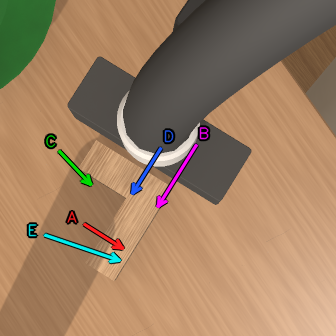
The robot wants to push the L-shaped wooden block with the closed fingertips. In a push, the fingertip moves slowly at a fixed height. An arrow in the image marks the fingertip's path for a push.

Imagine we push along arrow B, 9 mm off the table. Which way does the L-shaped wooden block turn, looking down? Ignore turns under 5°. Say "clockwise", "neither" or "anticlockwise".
clockwise
